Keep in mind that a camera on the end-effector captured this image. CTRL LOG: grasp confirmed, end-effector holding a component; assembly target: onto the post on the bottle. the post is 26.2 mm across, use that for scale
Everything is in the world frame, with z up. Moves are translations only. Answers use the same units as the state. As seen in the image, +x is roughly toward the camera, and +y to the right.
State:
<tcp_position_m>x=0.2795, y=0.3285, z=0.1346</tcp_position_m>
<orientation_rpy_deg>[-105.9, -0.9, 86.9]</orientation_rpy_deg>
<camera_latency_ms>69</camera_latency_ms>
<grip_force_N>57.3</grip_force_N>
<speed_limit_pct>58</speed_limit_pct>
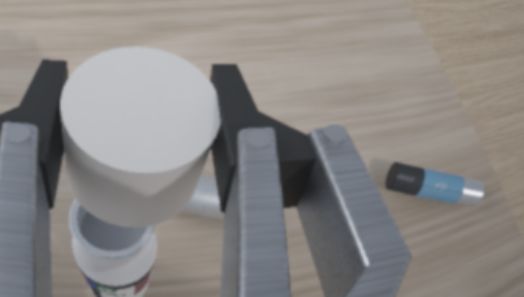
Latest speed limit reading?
58%

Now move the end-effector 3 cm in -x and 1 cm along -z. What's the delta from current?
x=-0.0300, y=0.0000, z=-0.0100

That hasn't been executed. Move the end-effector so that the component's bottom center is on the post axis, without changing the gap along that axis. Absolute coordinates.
x=0.2824, y=0.3227, z=0.1346
